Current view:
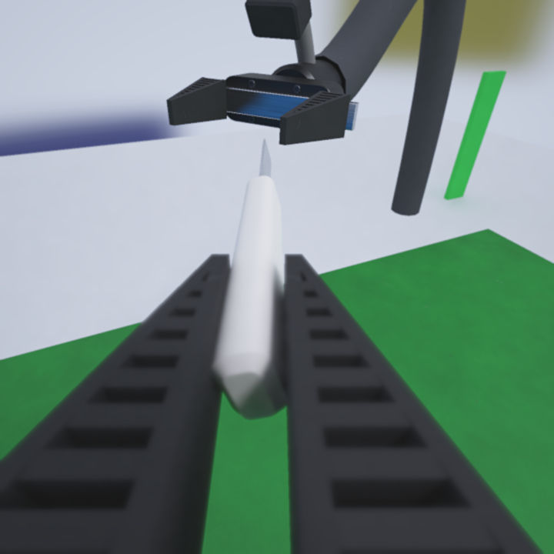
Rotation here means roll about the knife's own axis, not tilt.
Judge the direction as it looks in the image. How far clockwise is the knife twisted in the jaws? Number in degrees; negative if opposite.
-15.9
